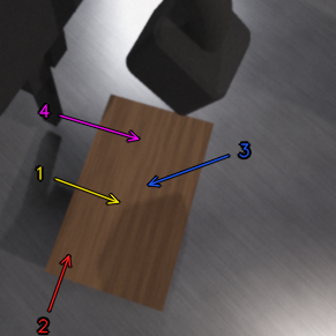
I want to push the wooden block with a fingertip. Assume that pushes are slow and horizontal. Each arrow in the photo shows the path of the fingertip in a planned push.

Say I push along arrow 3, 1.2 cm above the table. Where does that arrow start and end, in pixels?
From [228, 155] to [149, 184]

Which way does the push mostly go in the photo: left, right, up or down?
left

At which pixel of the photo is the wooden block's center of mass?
[131, 204]

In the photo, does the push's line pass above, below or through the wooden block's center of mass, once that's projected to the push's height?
Above it

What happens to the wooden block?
It slides, and turns counterclockwise by about 20° (seen from above).
